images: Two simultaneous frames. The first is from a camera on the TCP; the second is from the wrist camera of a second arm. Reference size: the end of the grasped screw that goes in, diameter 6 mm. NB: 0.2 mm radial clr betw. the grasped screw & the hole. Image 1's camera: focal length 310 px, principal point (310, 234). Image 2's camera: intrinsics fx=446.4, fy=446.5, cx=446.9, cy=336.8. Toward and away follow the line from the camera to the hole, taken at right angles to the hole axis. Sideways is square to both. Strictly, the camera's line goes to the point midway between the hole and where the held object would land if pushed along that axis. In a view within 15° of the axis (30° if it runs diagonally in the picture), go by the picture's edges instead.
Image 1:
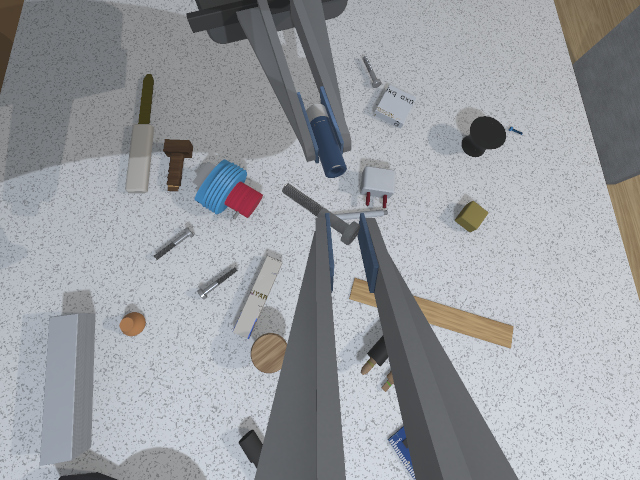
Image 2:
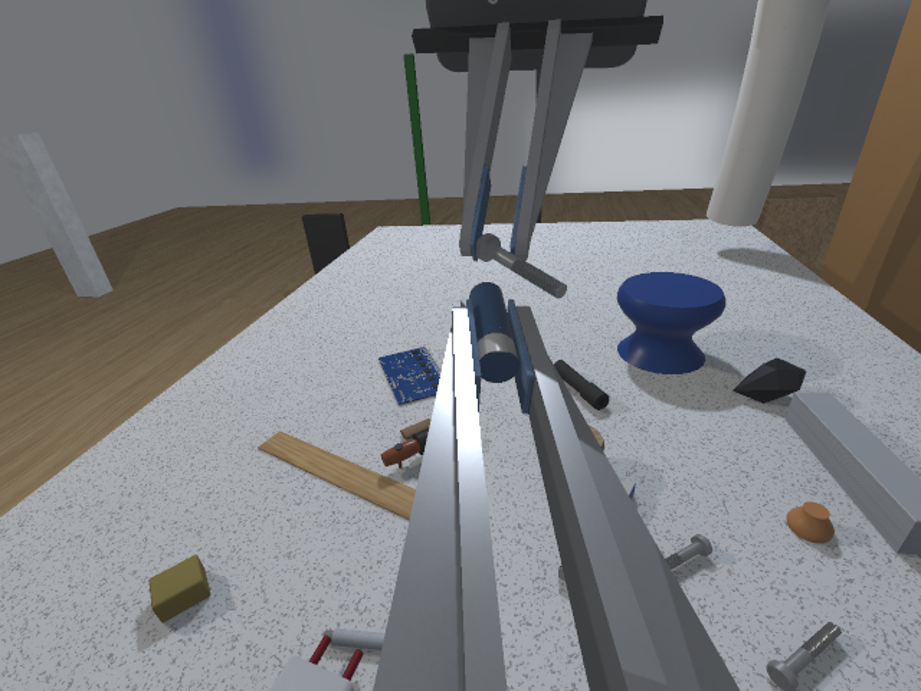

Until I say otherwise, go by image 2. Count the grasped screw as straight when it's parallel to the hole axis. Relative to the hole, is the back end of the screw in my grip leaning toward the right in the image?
No
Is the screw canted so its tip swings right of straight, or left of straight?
Right
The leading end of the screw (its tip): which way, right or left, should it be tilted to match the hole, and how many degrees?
Left, 31°
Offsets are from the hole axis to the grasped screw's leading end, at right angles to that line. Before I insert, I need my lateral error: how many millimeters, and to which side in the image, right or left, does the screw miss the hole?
25.9 mm, right
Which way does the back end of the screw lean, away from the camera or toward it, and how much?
Toward the camera, 18 degrees.
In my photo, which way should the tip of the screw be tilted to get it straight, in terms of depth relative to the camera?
Toward the camera
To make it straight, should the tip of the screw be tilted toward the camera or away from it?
The tip should be tilted 18° toward the camera.
